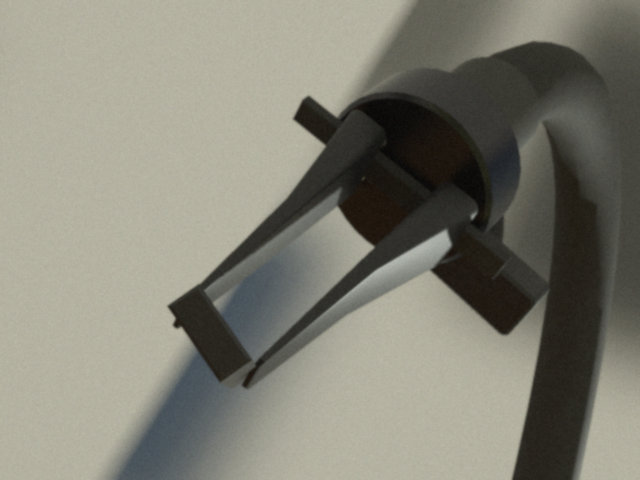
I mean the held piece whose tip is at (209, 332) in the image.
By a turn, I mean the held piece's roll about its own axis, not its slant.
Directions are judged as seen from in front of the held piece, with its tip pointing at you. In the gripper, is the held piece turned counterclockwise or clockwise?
Clockwise
